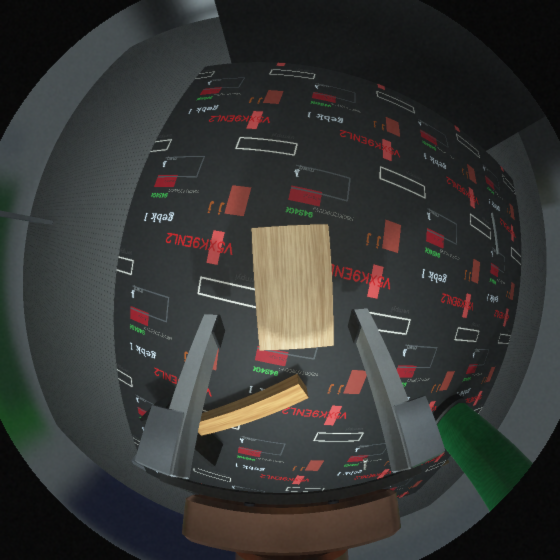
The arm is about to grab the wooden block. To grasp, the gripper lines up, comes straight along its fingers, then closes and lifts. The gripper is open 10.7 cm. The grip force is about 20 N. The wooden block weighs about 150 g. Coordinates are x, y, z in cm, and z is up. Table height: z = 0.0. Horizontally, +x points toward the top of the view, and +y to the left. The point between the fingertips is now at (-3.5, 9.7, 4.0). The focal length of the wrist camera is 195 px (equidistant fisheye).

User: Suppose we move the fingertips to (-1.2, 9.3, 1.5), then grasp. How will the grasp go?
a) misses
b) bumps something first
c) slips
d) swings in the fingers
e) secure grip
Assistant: e
